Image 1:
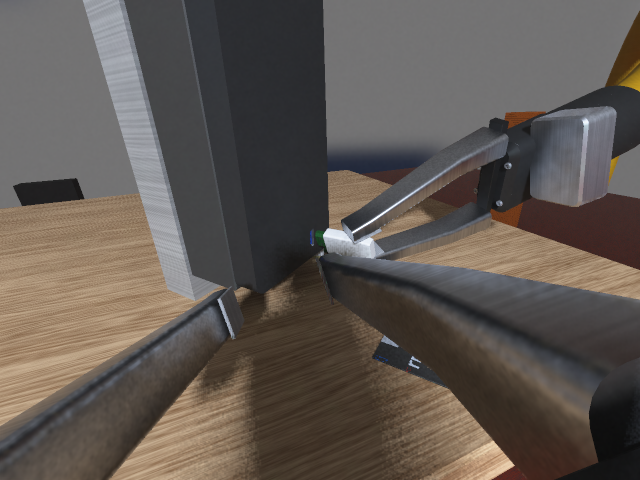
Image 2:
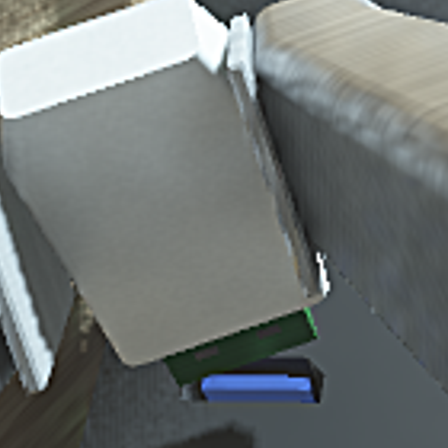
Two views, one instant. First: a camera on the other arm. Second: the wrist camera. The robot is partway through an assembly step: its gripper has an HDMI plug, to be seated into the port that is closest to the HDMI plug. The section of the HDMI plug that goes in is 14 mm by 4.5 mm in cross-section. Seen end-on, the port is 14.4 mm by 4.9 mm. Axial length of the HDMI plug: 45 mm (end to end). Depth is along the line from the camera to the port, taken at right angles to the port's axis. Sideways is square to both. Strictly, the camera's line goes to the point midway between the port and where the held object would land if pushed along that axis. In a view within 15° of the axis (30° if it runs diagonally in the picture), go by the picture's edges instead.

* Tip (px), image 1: [317, 238]
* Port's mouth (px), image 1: [312, 237]
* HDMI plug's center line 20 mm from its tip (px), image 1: [340, 243]
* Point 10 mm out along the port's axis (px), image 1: [322, 239]
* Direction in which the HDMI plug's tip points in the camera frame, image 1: [-0.86, -0.18, 0.49]
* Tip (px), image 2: [244, 344]
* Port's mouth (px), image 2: [253, 378]
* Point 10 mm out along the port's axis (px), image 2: [227, 327]
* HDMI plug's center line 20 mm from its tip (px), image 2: [187, 232]
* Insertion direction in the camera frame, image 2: [0.20, 0.70, 0.69]
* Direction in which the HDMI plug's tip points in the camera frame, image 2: [0.20, 0.70, 0.69]
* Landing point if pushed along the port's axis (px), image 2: [259, 373]
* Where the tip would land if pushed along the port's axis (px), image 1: [311, 237]

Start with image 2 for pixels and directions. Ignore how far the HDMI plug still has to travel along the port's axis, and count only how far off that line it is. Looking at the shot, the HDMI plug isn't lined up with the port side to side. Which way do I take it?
Left

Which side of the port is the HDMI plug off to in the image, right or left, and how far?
Right, 0.7 mm

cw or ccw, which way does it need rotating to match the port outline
cw

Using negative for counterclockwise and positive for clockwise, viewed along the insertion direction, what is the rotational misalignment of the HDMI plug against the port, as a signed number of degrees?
-22°

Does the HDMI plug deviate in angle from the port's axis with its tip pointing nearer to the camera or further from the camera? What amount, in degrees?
0°
